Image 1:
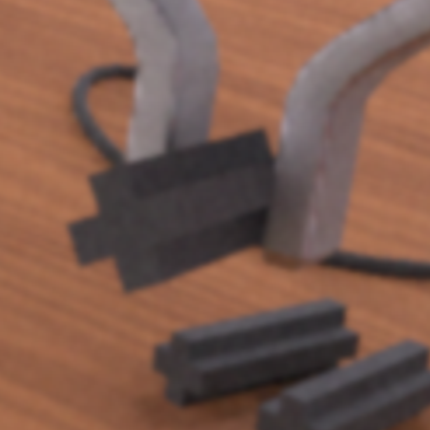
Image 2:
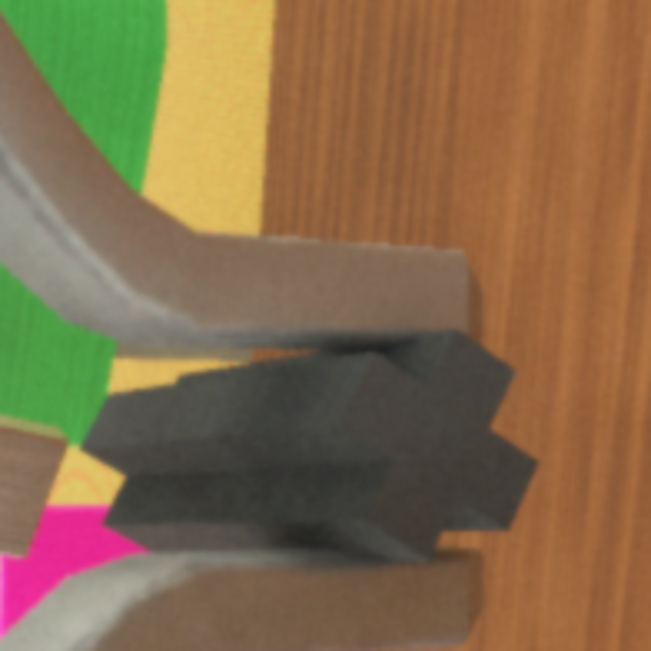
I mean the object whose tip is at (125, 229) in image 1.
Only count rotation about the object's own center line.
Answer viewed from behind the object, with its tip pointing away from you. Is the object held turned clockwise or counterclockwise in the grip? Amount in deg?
Clockwise, 29°
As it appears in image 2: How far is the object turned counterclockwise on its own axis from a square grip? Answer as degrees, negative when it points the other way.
-29
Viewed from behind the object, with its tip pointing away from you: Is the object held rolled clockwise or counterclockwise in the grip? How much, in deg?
Clockwise, 29°
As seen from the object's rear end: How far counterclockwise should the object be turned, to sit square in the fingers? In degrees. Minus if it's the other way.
29
